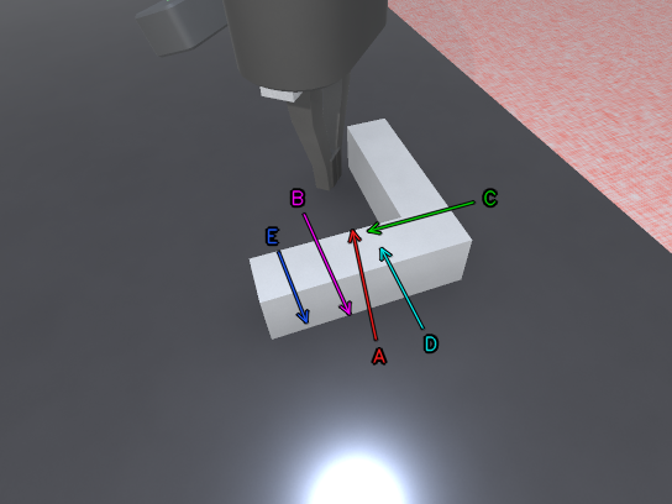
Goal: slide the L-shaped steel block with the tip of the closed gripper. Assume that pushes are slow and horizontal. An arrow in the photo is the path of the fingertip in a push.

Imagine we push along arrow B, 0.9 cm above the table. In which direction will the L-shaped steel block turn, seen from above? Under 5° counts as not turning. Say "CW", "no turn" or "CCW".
CCW
